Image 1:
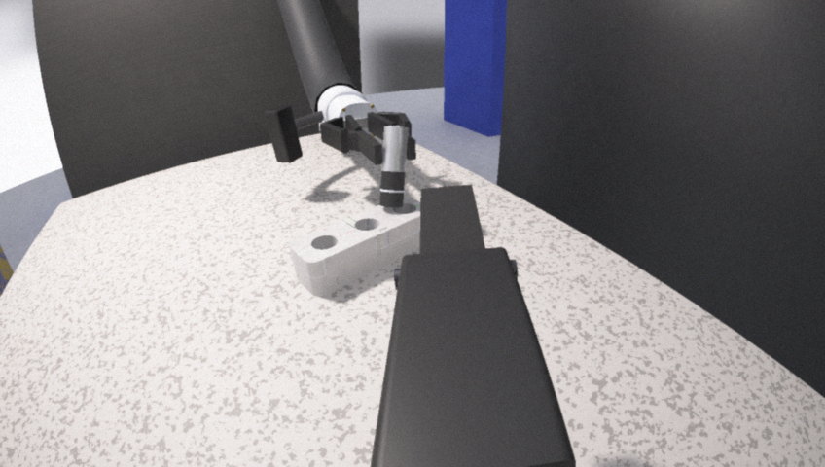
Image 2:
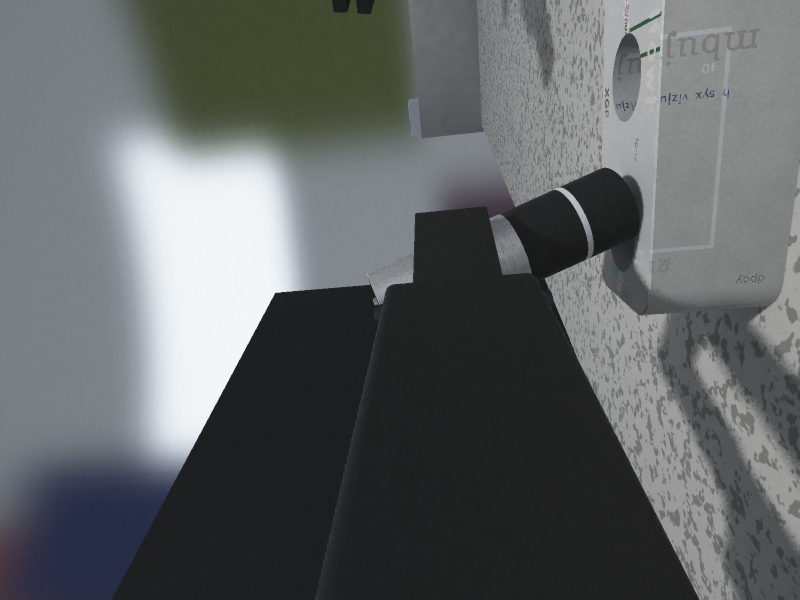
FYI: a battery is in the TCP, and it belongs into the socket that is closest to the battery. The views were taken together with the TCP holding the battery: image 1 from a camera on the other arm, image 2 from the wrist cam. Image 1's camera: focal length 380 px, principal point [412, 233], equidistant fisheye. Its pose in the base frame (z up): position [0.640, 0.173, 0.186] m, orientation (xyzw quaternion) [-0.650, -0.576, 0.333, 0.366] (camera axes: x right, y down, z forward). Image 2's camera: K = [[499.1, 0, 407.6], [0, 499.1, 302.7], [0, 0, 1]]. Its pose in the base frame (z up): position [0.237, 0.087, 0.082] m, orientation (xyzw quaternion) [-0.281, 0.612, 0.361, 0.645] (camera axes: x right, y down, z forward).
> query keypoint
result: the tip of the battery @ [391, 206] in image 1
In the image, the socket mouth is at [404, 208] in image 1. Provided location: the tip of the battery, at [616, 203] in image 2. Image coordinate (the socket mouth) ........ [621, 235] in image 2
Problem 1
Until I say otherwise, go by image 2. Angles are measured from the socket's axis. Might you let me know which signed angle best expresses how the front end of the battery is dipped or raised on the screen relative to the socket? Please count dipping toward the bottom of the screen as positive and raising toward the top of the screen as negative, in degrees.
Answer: -18.8°
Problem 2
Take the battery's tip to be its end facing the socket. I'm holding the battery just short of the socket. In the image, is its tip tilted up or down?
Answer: Up
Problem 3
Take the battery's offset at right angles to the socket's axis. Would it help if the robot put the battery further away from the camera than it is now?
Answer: Yes
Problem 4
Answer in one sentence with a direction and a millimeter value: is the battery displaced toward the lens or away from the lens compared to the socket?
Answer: It is displaced 8 mm toward the lens.
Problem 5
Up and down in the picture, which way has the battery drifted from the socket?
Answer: Up
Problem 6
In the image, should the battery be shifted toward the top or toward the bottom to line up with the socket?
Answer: Toward the bottom
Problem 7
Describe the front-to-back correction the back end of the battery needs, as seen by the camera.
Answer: Leaning away from the camera
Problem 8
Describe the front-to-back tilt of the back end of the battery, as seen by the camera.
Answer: Leaning toward the camera
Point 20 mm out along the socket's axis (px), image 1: [404, 188]
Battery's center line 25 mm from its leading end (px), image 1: [393, 178]
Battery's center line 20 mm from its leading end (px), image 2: [550, 233]
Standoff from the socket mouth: 4 mm
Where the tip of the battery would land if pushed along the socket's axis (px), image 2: [630, 202]
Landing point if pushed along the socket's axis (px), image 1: [391, 209]
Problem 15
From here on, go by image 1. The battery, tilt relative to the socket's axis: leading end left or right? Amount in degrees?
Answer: 5.6° left
